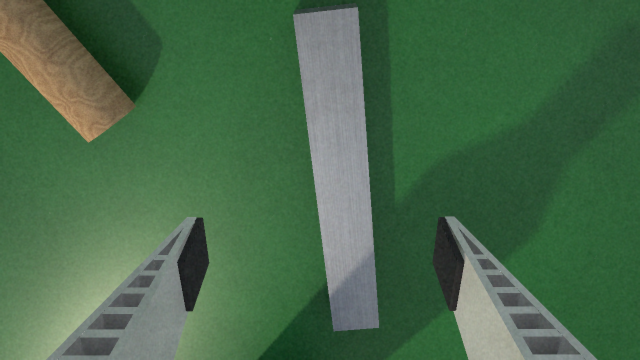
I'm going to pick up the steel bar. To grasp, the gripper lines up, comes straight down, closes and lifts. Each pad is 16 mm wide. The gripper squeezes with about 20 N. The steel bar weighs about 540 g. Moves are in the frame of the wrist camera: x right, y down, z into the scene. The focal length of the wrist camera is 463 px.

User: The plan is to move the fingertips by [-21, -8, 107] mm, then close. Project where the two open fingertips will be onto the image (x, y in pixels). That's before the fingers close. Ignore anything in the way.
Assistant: [216, 197] and [342, 197]

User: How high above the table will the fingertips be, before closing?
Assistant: 7 mm

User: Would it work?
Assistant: No.

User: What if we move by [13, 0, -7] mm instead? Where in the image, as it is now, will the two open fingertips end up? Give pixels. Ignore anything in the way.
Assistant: [249, 243] and [490, 243]

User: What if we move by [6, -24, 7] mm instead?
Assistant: [233, 158] and [450, 157]

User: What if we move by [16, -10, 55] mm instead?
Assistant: [278, 196] and [439, 196]

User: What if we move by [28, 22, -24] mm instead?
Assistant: [300, 350] and [580, 350]
